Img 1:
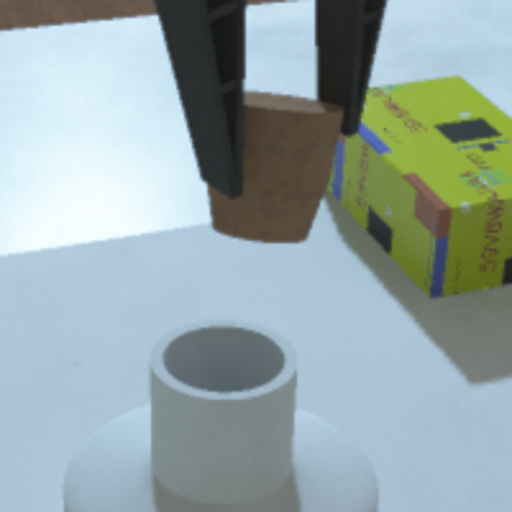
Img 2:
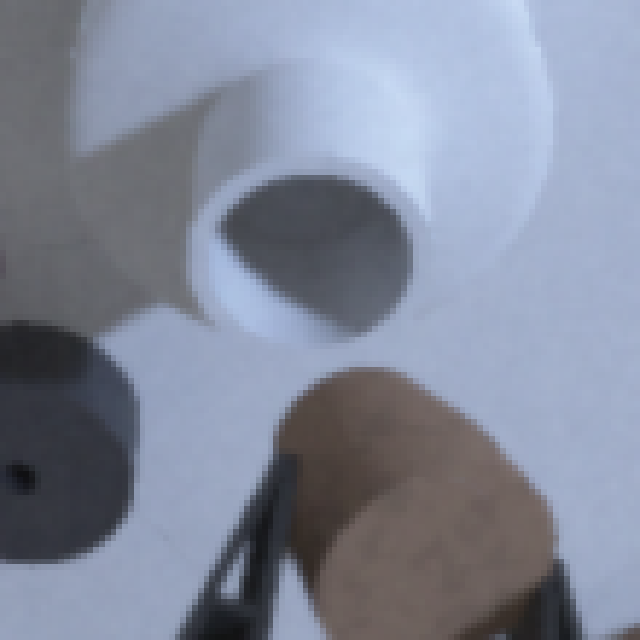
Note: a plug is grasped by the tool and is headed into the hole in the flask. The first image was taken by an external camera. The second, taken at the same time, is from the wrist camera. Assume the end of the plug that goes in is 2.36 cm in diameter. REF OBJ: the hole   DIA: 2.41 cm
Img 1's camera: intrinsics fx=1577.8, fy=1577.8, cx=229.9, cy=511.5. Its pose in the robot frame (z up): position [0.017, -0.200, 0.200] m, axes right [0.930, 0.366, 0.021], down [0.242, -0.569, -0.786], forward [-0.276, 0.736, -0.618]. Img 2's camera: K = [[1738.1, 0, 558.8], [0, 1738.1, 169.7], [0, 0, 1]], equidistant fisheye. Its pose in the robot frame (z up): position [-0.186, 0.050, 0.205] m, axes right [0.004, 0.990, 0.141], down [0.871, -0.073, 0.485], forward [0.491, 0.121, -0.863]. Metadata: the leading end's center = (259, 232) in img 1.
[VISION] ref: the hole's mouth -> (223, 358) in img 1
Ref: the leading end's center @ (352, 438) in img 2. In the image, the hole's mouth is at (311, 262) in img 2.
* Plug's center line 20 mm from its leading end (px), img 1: (272, 123)
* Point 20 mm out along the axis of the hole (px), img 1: (225, 268)
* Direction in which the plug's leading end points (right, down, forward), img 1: [-0.11, 0.93, 0.36]
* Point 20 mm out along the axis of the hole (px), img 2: (315, 361)
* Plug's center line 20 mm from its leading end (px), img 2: (423, 549)
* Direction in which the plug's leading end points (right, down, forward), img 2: [-0.43, -0.42, 0.80]
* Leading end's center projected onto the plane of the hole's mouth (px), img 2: (342, 298)
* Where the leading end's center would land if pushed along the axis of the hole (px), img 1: (255, 355)
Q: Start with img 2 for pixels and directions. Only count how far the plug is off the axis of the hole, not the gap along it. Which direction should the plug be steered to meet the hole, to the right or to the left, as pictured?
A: It should be steered to the left.
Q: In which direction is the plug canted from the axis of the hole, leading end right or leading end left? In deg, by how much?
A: Left, 17.5°
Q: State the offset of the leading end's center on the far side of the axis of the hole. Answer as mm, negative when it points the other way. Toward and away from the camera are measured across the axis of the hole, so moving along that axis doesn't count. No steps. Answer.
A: 5.2
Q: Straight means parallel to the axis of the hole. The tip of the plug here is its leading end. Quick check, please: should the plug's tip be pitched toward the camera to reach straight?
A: Yes
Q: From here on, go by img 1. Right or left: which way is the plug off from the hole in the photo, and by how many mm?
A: Right, 6.1 mm
